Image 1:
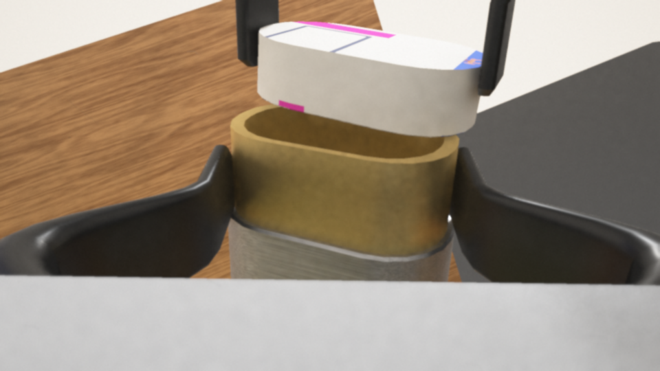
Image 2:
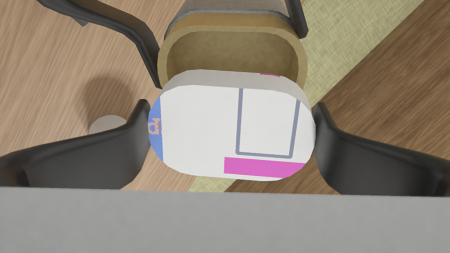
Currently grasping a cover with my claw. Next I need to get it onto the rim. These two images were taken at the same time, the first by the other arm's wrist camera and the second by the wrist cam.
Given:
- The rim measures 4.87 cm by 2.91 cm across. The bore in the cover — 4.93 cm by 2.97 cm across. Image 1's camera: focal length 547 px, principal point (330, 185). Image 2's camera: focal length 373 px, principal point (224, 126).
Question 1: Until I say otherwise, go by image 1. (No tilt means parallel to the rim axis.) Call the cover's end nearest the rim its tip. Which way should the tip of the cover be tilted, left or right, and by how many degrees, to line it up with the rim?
Right, 3 degrees
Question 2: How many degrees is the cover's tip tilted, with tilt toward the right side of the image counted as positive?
-3°
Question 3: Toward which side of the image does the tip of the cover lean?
Left
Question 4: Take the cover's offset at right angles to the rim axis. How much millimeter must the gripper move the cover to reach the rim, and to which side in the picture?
5 mm to the left
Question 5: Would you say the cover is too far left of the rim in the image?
No
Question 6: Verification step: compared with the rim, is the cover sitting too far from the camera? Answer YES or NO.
YES
